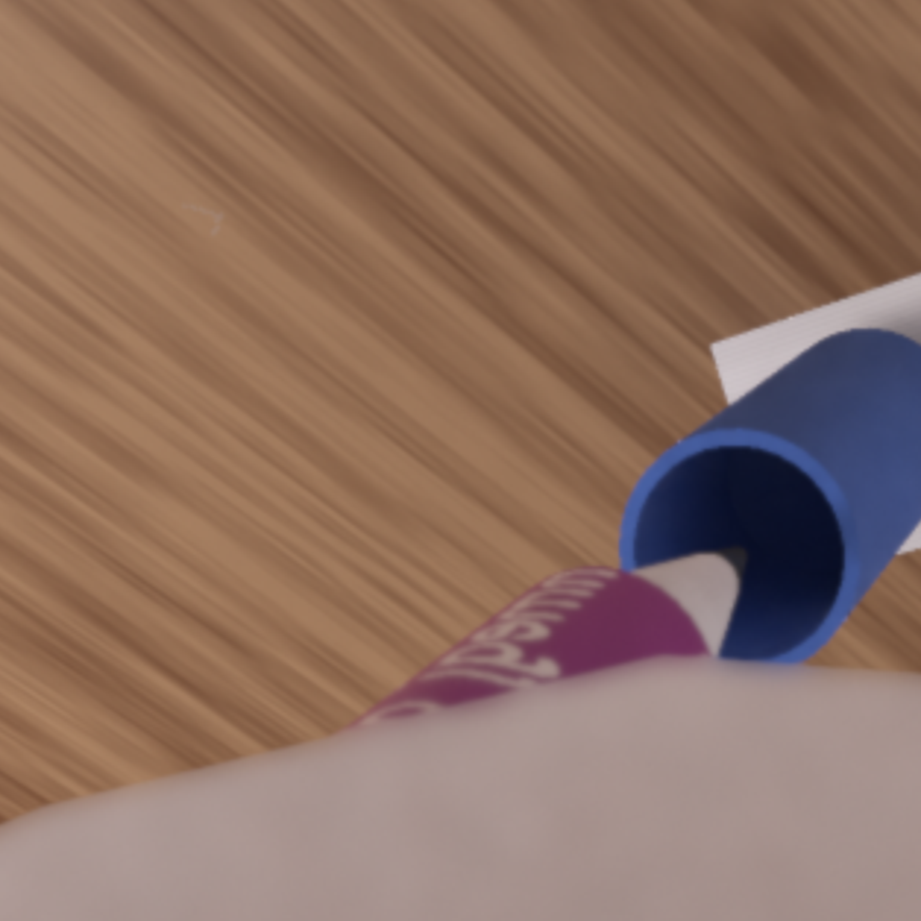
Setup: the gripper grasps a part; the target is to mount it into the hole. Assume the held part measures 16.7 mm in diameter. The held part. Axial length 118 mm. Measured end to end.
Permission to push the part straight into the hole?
Yes. It's lined up and straight, so slide it straight in.

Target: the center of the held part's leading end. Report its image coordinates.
(737, 556)

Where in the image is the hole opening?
(737, 556)

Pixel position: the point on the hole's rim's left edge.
(633, 548)

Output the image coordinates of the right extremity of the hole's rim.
(844, 564)

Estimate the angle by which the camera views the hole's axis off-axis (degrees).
20 deg

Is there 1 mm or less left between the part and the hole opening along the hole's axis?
yes

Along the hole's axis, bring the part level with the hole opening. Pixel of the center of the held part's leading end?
(737, 556)

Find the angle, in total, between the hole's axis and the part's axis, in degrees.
0 deg
